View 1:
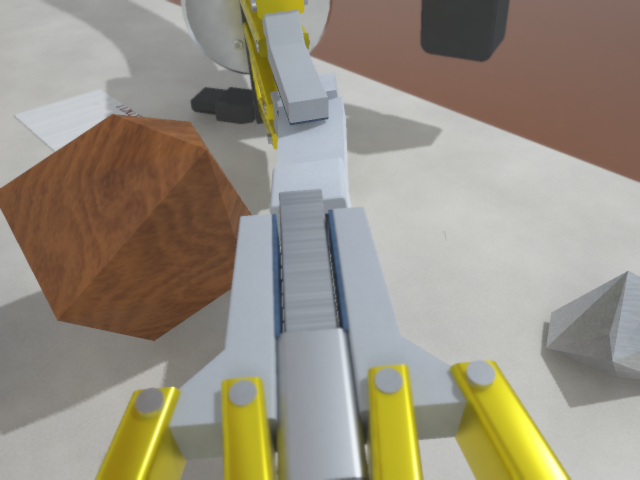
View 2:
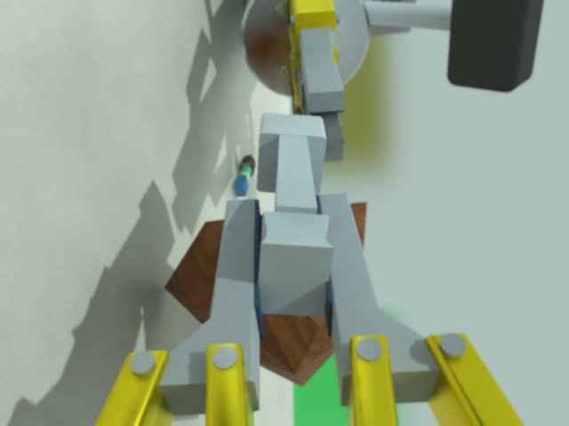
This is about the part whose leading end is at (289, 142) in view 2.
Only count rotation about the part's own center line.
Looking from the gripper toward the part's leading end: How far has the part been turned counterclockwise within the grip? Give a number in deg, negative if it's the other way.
-8
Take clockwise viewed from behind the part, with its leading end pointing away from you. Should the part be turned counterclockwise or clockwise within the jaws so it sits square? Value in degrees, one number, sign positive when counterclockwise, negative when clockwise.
8
